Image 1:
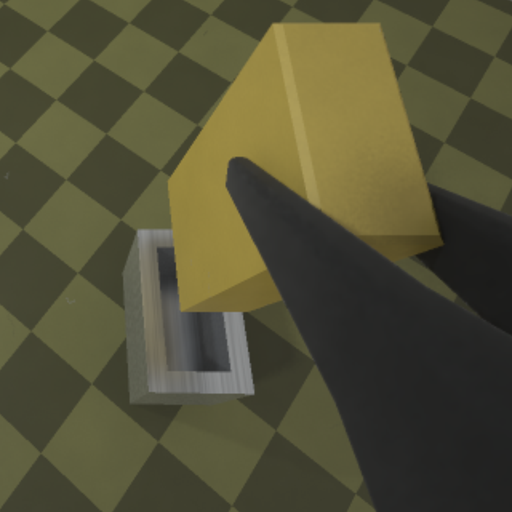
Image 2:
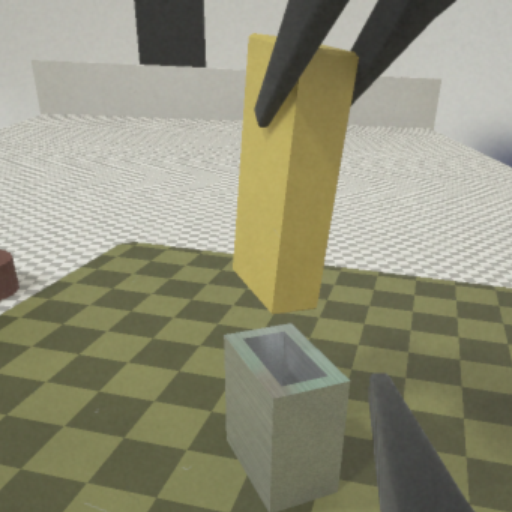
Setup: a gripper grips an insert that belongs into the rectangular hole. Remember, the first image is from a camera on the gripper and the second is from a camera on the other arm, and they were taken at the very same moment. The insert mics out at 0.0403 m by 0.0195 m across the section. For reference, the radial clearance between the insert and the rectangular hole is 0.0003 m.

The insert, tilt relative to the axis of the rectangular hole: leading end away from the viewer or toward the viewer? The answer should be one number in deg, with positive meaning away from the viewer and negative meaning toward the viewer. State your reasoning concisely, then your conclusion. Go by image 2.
If it were straight, the insert would be seen about 67° from end-on
It's seen about 64° from end-on
Its top leans 67 - 64 = 3° toward the viewer, so its leading end points away from the viewer
Answer: 3
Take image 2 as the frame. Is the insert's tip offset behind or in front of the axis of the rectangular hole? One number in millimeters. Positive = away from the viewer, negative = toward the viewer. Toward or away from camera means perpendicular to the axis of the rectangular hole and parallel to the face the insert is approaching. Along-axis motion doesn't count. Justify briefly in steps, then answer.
Image 2: leading end at [272, 289], rectangular hole at [283, 356]
Image 1: leading end at [204, 244], rectangular hole at [191, 306]
Let g be the gap along the axis, d the offset away from image 2's camera, and s the offset to the right in image 2
s ≈ -5.2 mm
In image 2 it looks 27.1 mm out along the axis: 0.87 g + 0.5 d + 0.01 s = 27.1
In image 1 it looks 16.4 mm out along the axis: 0.29 g + 0.89 d + 0.34 s = 16.4
Solving: g = 24.0 mm, d = 12.6 mm
Answer: 12.6
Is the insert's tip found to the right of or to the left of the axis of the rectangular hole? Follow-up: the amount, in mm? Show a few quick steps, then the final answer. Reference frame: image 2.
Leading end at [272, 289], rectangular hole at [283, 356]
Gap along the axis ≈ 24.1 mm
Pushed straight in, it lands at [271, 341]
Its miss has a component of 12.4 px to the left
Scale that way ≈ 2.37 px/mm
Offset = 12.4 / 2.37 = 5.2 mm
Answer: Left, 5.2 mm
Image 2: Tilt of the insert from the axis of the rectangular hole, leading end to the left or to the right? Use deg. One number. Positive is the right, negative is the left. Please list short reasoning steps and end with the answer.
Leading end at [272, 289]
50 mm back along its center line: [286, 164]
If it were straight, that would be at [275, 162]
The difference has a component of 11.2 px to the right
At about 2.77 px/mm, that's 11.2 / 2.77 = 4.0 mm
Its top leans asin(4.0 / 50) = 5° that way, so its leading end points to the left
Answer: -5
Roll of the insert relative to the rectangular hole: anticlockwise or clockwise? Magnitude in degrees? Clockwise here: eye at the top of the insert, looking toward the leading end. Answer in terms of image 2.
Anticlockwise, 1°
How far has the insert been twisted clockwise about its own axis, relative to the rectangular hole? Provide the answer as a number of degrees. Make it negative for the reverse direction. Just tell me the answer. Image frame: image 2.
-1
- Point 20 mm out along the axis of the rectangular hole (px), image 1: [205, 292]
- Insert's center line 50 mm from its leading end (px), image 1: [266, 194]
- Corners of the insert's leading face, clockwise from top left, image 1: [170, 186], [223, 186], [241, 308], [183, 308]
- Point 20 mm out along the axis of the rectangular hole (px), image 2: [284, 312]
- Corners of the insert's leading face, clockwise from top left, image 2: [236, 272], [272, 269], [312, 309], [272, 314]
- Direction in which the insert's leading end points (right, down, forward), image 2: [-0.13, 0.83, 0.54]
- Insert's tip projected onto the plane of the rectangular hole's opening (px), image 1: [189, 266]
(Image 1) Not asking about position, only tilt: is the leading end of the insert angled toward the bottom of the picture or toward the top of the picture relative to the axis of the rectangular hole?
Up
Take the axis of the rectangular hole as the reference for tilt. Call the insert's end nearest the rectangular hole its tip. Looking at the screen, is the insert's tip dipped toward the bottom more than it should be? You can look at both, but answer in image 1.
No
